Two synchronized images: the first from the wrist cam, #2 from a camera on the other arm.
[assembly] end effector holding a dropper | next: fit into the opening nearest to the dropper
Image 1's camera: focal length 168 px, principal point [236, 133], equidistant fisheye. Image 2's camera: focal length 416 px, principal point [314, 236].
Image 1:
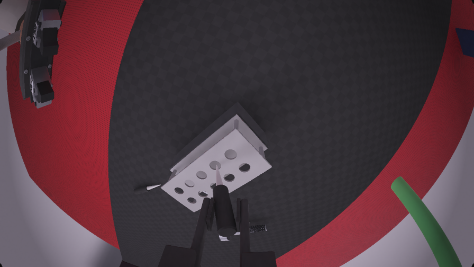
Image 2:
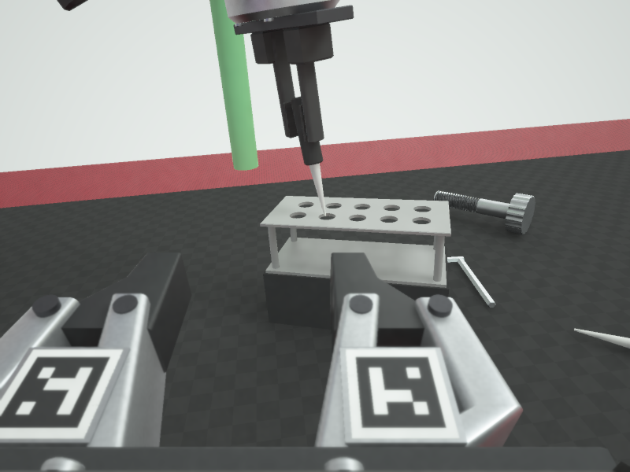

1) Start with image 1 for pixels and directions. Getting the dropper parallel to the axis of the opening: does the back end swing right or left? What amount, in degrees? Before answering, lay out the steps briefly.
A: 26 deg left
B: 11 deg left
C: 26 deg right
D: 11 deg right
Tip at [216, 165]
50 mm back along its center line: [222, 203]
If it were straight, that would be at [208, 205]
The difference has a component of 12.9 px right
At about 1.38 px/mm, that's 12.9 / 1.38 = 9.3 mm
Its back end leans asin(9.3 / 50) = 11° that way, so its tip points left
=> B
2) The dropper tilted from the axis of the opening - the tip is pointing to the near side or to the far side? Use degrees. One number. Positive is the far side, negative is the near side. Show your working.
Tip at [216, 165]
50 mm back along its center line: [222, 203]
If it were straight, that would be at [208, 205]
The difference has a component of 3.8 px to the near side
At about 0.84 px/mm, that's 3.8 / 0.84 = 4.5 mm
Its back end leans asin(4.5 / 50) = 5° that way, so its tip points to the far side
=> +5
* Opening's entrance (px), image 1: [215, 165]
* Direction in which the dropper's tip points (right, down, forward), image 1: [-0.18, -0.39, 0.90]
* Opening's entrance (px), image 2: [327, 216]
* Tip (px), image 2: [325, 215]
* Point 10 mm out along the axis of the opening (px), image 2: [326, 202]
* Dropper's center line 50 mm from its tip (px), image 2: [309, 139]
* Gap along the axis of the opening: 0.3 mm
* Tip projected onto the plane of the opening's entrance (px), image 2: [325, 216]
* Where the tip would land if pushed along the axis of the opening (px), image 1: [216, 165]
